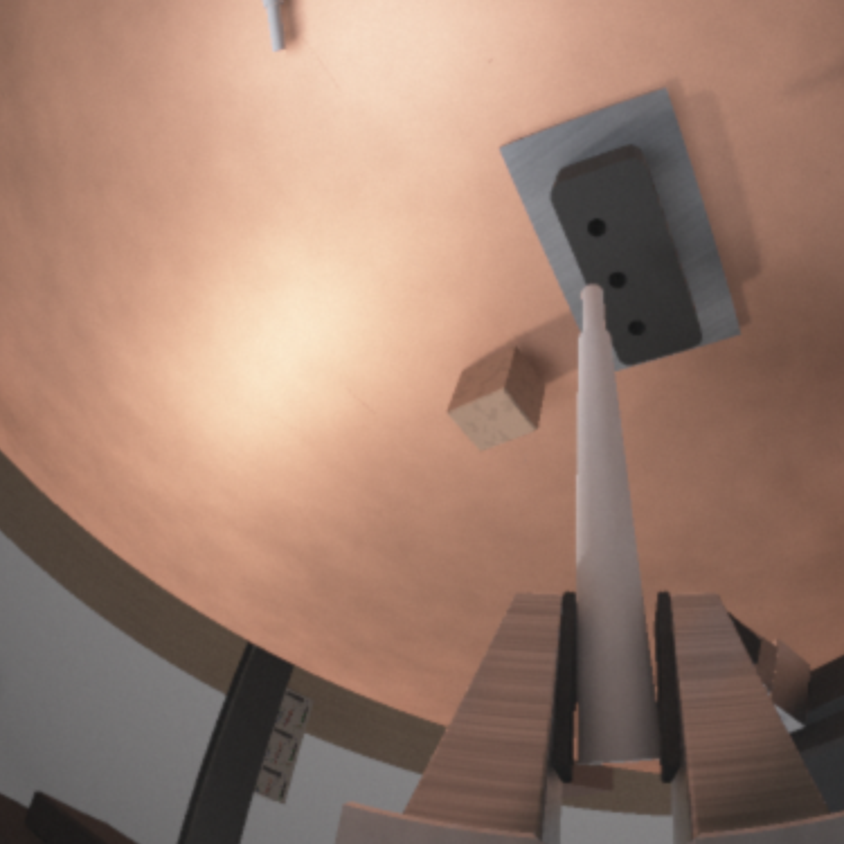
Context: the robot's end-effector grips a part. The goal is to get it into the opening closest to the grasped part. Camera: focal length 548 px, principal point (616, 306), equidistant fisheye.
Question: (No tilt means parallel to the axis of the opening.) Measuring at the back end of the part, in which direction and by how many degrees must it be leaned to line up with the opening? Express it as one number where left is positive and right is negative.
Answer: +5°

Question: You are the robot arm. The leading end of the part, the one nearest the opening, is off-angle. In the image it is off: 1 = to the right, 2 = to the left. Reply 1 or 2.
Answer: 2

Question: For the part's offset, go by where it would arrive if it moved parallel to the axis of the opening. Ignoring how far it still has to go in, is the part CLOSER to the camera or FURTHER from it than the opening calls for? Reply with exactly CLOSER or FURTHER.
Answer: FURTHER

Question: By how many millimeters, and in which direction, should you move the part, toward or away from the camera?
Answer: 3 mm toward the camera

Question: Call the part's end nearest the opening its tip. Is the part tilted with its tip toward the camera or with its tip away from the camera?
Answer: It's tilted 11° with its tip toward the camera.

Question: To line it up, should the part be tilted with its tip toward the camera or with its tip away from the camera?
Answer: Tilt it 11° with its tip away from the camera.

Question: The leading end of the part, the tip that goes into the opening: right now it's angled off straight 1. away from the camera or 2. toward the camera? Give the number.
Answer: 2
